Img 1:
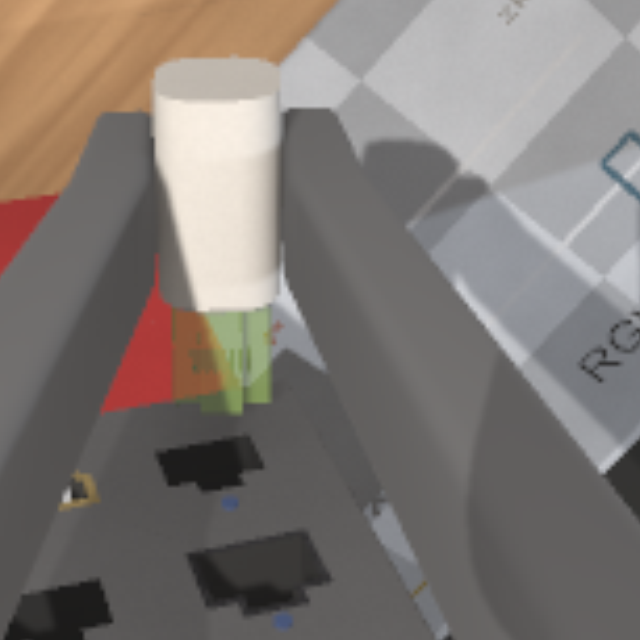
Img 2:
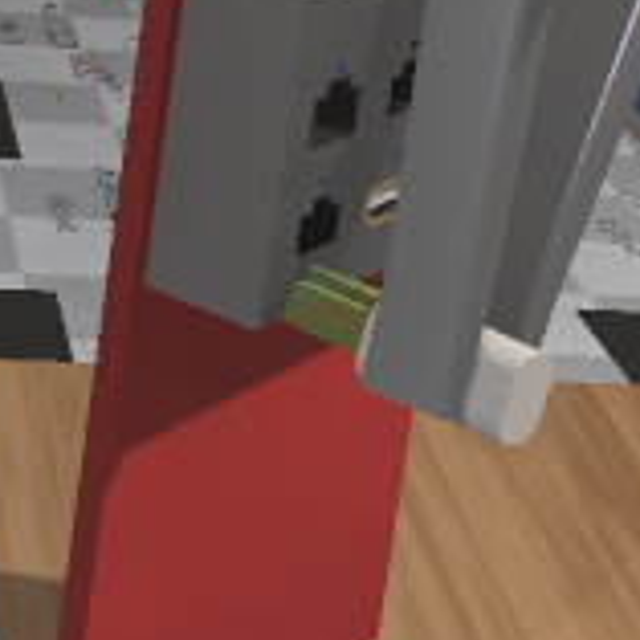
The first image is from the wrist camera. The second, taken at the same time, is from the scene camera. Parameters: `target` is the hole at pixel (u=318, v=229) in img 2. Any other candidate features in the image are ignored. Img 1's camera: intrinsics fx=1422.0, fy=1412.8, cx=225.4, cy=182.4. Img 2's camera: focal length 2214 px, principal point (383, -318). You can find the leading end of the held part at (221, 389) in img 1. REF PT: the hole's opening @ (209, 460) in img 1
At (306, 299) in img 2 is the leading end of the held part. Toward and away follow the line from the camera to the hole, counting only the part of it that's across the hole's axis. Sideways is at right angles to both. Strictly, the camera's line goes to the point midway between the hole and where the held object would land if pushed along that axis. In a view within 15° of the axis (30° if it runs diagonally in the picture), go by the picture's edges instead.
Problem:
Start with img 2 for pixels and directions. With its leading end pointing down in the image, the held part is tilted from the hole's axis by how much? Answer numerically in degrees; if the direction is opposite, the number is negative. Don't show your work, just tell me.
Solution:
-2

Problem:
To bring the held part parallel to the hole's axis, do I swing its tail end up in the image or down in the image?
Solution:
up

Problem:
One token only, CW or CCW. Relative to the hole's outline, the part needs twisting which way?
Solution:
CCW

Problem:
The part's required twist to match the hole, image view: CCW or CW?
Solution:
CCW

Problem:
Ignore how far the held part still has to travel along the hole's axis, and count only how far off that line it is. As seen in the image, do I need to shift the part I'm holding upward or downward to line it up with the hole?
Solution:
upward

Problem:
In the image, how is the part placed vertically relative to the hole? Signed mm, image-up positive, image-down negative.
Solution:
-11.1 mm

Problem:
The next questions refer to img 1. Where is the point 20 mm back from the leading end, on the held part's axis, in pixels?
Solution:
(219, 248)

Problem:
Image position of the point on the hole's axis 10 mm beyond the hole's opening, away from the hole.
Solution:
(208, 391)

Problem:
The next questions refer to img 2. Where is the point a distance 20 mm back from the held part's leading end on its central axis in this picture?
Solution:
(408, 346)

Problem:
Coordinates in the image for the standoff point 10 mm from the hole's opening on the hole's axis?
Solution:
(369, 248)

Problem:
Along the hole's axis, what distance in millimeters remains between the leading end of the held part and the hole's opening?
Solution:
2.4 mm

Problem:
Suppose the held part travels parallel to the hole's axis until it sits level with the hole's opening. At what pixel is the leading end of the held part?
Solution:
(294, 295)

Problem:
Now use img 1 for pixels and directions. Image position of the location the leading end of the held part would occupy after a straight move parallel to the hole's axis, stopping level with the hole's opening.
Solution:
(221, 405)
